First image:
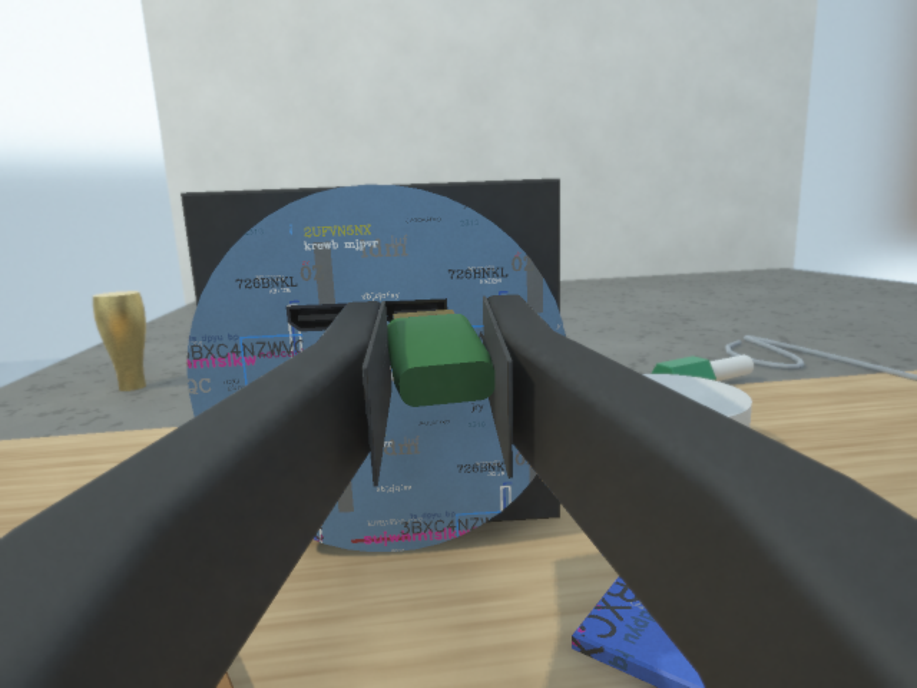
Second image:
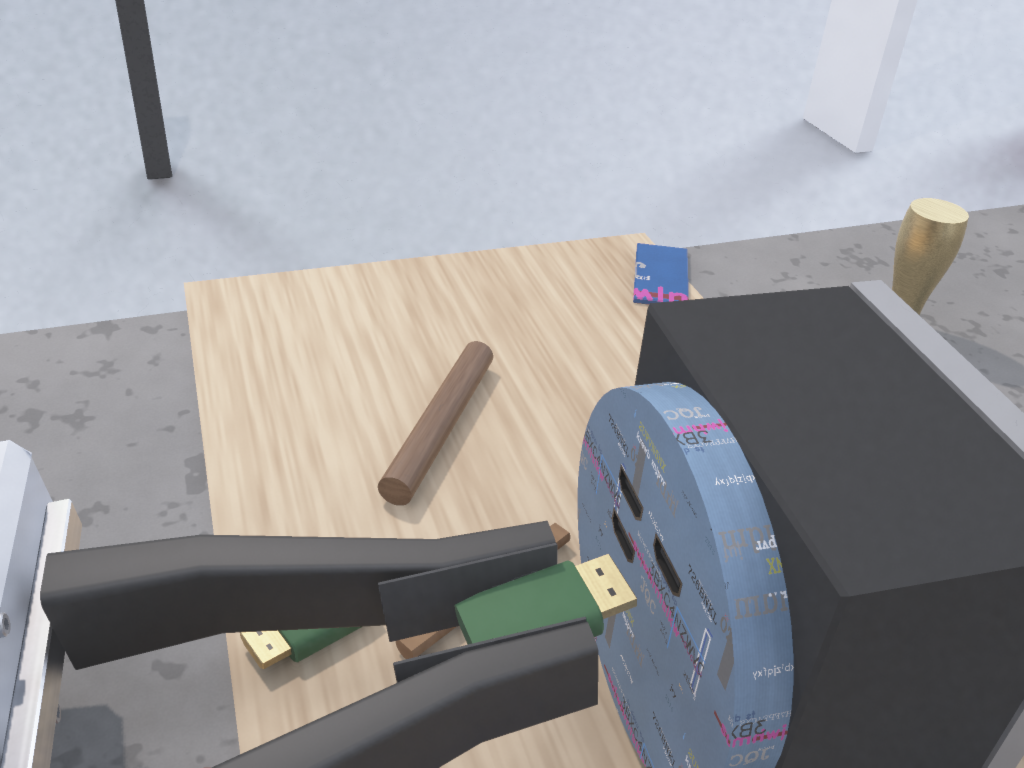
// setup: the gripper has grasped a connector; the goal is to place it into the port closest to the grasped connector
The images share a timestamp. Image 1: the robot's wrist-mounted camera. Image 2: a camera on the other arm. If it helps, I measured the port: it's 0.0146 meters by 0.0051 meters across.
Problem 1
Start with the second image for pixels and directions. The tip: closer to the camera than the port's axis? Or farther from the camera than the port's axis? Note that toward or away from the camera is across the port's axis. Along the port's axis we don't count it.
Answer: closer
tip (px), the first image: [423, 320]
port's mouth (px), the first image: [415, 313]
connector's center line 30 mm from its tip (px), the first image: [442, 369]
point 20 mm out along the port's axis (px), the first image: [413, 327]
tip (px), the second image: [623, 581]
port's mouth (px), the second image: [666, 567]
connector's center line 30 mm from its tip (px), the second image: [498, 628]
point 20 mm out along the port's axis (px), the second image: [583, 580]
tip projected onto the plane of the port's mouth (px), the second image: [670, 574]
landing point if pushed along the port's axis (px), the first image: [424, 312]
